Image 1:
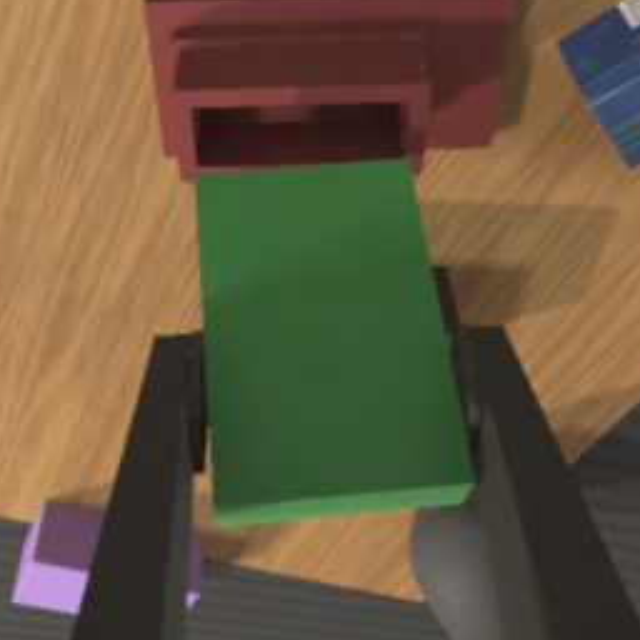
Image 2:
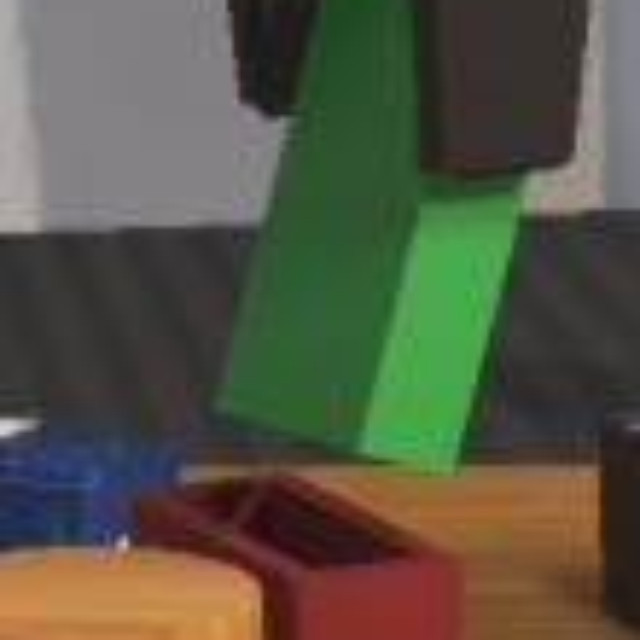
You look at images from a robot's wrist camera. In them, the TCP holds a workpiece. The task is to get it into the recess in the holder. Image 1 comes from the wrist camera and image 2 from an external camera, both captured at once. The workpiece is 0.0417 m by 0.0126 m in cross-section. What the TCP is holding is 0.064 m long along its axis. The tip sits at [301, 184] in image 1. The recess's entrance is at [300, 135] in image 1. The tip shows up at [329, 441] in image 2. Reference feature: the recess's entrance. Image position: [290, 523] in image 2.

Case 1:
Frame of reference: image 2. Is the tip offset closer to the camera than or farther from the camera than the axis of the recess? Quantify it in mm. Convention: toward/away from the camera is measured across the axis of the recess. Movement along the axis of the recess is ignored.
Farther, 2 mm
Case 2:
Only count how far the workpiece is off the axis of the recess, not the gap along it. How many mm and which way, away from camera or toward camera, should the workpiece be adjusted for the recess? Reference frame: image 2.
2 mm toward the camera.
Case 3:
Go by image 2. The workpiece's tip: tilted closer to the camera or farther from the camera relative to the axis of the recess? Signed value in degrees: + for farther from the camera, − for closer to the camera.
-12
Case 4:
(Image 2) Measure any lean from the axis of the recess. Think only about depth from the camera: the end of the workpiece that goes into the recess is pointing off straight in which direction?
Toward the camera
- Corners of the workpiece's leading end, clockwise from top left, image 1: [194, 174], [408, 157], [401, 194], [199, 210]
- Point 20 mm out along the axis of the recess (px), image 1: [304, 194]
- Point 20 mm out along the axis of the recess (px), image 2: [287, 364]
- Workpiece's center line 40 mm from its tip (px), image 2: [412, 124]
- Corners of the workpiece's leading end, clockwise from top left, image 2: [214, 409], [302, 431], [451, 476], [357, 453]
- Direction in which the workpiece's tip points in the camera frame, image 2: [-0.25, 0.97, 0.04]
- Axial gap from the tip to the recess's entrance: 10 mm
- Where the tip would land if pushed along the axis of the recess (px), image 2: [330, 519]
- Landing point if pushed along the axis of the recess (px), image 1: [299, 156]
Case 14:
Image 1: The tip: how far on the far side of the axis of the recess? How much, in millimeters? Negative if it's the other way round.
5
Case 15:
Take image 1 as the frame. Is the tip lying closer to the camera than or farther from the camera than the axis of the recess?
Farther
